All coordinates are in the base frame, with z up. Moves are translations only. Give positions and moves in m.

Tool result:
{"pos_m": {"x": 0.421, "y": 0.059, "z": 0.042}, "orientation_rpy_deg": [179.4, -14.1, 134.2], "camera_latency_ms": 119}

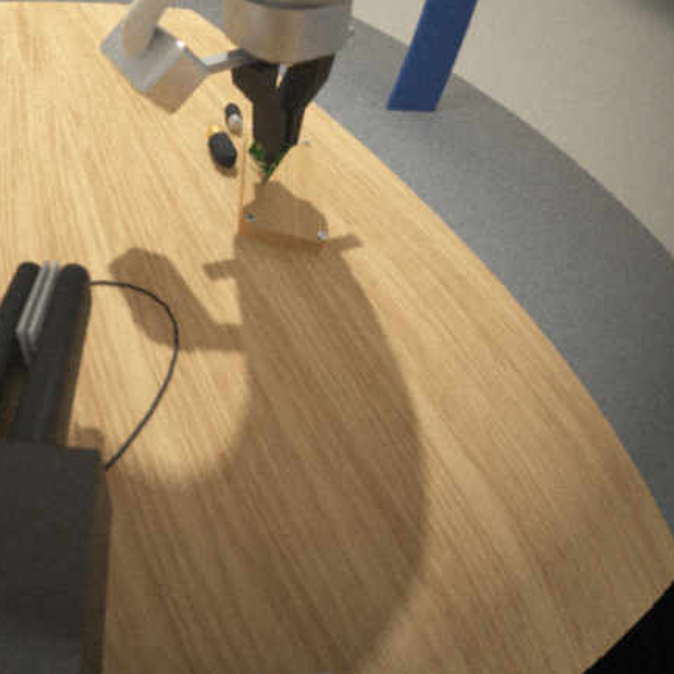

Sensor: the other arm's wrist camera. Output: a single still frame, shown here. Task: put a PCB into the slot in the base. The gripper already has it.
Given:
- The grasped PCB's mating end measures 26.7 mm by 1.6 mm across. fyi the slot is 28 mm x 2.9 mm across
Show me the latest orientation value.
[179.4, -14.1, 134.2]
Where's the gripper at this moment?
{"x": 0.421, "y": 0.059, "z": 0.042}
